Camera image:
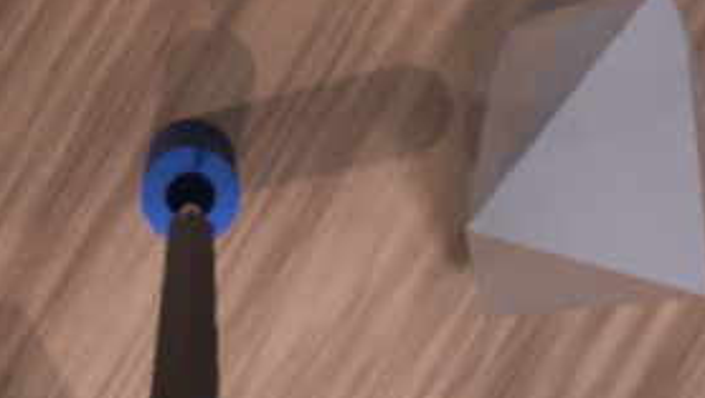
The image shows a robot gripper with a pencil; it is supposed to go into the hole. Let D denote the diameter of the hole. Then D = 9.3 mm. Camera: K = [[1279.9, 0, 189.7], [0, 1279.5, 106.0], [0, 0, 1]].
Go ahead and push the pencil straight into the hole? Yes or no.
Yes. It's lined up and straight, so push it straight in.
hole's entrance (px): (190, 196)
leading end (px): (191, 205)
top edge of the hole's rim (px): (190, 171)
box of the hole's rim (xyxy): [164, 171, 216, 221]
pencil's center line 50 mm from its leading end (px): (188, 291)
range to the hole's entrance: 23.3 cm
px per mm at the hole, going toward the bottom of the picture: 5.4

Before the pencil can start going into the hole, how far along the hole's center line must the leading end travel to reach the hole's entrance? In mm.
Unclear when looking along the axis: roughly 0 to 24 mm. A side view would help.
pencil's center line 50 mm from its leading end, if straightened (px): (190, 291)
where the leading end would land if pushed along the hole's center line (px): (191, 195)
